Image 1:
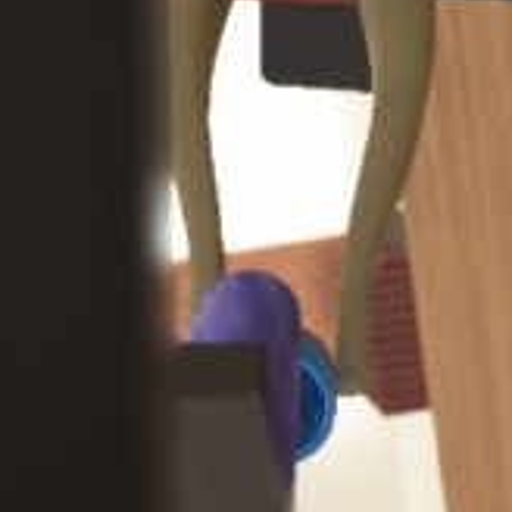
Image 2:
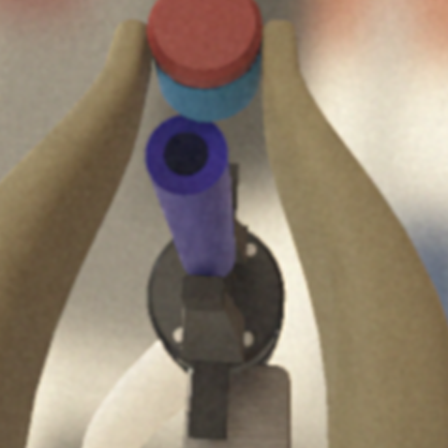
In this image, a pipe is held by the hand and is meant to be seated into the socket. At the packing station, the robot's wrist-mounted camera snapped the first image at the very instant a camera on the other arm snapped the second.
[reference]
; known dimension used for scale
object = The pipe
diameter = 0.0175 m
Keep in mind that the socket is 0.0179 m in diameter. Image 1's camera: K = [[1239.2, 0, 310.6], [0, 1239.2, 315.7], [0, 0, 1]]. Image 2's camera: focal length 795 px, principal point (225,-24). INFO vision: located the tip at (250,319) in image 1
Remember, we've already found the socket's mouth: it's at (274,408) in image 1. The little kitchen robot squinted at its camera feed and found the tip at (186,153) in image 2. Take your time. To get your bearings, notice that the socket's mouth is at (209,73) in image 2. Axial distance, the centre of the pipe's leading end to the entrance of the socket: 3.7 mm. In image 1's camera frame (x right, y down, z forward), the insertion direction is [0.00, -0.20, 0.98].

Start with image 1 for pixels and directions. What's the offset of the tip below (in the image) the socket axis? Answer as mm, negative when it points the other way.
-16.7

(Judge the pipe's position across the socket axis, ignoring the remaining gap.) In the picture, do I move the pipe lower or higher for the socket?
Move it lower in the picture.

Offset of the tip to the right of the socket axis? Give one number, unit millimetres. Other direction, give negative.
-3.9

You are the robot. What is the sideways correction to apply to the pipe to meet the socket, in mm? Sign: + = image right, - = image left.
+3.9 mm
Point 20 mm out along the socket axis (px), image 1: (270,441)
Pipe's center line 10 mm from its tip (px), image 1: (247,332)
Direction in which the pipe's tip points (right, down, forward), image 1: [0.00, -0.20, 0.98]
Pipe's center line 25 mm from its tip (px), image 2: (193,186)
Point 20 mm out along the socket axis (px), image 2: (212,106)
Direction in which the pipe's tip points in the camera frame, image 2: [-0.02, -0.50, -0.87]
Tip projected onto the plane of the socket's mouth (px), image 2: (185,147)
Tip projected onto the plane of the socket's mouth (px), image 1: (251,315)

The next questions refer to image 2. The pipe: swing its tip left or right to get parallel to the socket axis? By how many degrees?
0.3° right
